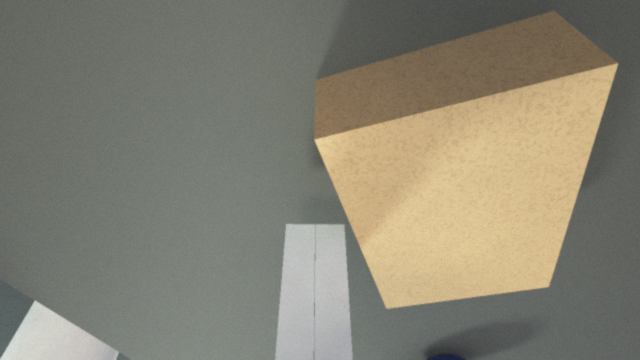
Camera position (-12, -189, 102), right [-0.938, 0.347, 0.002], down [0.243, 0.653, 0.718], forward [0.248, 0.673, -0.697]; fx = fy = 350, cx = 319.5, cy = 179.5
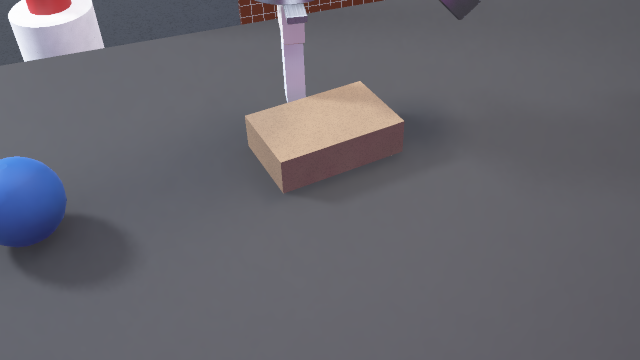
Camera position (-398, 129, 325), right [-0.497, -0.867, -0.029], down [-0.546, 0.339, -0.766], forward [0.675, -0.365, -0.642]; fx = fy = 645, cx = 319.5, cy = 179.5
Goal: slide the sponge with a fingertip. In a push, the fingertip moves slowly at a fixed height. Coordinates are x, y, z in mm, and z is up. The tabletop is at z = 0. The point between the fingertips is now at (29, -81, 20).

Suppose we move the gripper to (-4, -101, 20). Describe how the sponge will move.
It slides, and turns clockwise by about 25° (seen from above).

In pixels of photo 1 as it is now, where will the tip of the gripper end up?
(386, 183)

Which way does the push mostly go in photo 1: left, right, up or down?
right

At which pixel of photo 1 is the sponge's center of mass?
(448, 198)
